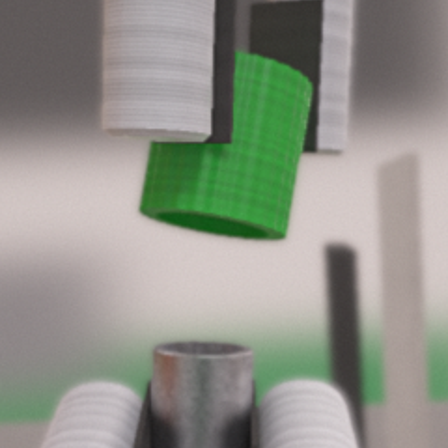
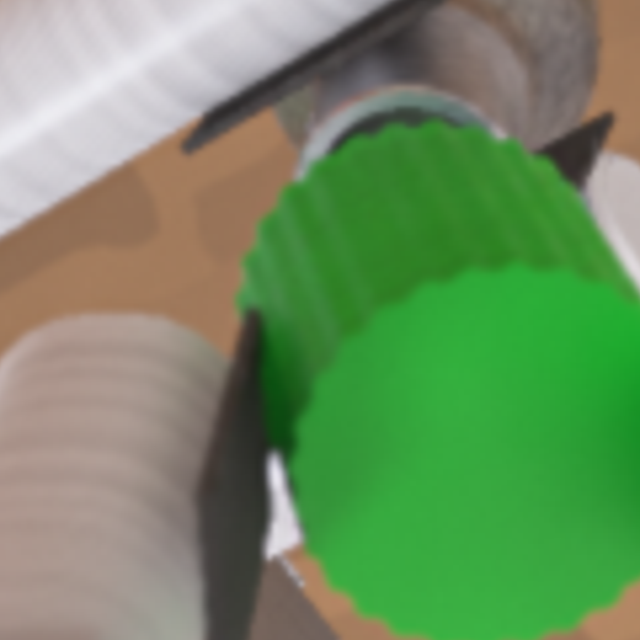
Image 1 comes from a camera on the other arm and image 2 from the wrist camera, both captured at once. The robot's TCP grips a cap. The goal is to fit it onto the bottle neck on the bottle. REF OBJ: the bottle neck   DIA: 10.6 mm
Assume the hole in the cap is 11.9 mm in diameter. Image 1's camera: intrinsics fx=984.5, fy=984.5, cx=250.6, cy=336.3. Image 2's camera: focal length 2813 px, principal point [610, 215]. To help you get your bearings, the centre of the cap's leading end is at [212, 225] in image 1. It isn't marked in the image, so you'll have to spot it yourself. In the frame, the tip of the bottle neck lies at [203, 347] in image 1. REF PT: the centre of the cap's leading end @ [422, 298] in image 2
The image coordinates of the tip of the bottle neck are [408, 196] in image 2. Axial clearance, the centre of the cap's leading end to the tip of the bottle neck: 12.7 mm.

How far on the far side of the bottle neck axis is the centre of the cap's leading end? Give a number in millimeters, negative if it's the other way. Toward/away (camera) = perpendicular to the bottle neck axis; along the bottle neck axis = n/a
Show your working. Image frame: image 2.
Image 2: leading end at [422, 298], bottle neck at [408, 196]
Image 1: leading end at [212, 225], bottle neck at [203, 347]
Let g be the gap along the axis, d the offset away from image 2's camera, and s the offset to the right in image 2
s ≈ 1.2 mm
In image 2 it looks 4.2 mm out along the axis: 0.35 g + 0.94 d - 0.01 s = 4.2
In image 1 it looks 12.7 mm out along the axis: 0.99 g - 0.11 d + 0.11 s = 12.7
Solving: g = 12.7 mm, d = -0.2 mm
Answer: -0.2
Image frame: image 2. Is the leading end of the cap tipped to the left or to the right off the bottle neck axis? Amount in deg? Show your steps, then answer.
Leading end at [422, 298]
10 mm back along its center line: [469, 396]
If it were straight, that would be at [410, 397]
The difference has a component of 58.5 px to the right
At about 25.82 px/mm, that's 58.5 / 25.82 = 2.3 mm
Its tail end leans asin(2.3 / 10) = 13° that way, so its leading end points to the left
Answer: 13° left
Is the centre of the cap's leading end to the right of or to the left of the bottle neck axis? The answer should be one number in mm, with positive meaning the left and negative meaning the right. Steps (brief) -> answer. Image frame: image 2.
Leading end at [422, 298], bottle neck at [408, 196]
Gap along the axis ≈ 12.7 mm
Pushed straight on, it lands at [434, 192]
Its miss has a component of 25.9 px to the right
Scale that way ≈ 21.67 px/mm
Offset = 25.9 / 21.67 = 1.2 mm
Answer: -1.2
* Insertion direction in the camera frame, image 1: [-0.04, 0.99, 0.14]
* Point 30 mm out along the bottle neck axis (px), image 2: [366, 485]
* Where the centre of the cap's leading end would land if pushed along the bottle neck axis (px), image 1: [208, 346]
